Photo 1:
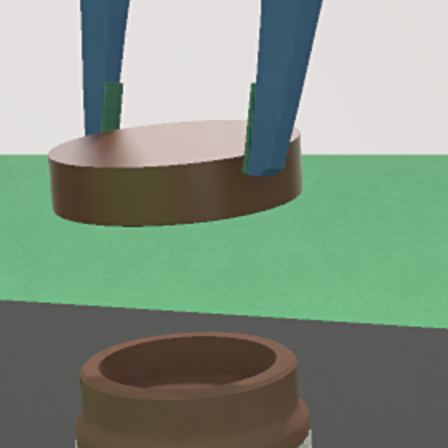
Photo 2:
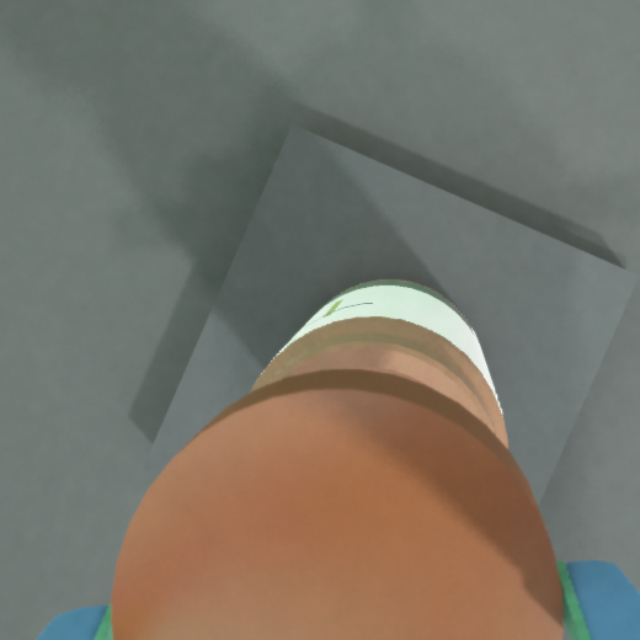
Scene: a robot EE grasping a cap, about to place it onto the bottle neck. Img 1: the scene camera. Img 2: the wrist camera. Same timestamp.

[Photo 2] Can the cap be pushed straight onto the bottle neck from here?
Yes. It's lined up and straight, so push it straight on.
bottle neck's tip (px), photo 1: (186, 361)
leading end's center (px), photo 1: (175, 198)
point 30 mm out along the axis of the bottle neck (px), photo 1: (177, 228)
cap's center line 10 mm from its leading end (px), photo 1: (172, 152)
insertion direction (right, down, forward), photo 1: [0.12, 0.95, 0.28]
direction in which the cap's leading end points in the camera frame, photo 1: [0.12, 0.95, 0.28]
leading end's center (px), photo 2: (346, 570)
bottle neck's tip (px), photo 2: (365, 479)
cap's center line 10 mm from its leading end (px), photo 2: (338, 606)
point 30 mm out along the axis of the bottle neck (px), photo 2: (349, 550)
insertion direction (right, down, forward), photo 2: [0.01, 0.00, 1.00]
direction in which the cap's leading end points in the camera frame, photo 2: [0.02, 0.00, 1.00]
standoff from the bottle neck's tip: 3.7 cm
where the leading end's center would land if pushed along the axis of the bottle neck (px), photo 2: (366, 479)
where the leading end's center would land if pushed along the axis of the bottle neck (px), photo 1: (186, 361)
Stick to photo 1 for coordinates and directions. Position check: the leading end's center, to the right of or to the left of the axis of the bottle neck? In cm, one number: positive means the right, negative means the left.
0.0
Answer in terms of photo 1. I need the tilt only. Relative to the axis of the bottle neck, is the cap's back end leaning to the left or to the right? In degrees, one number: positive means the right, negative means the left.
0.1
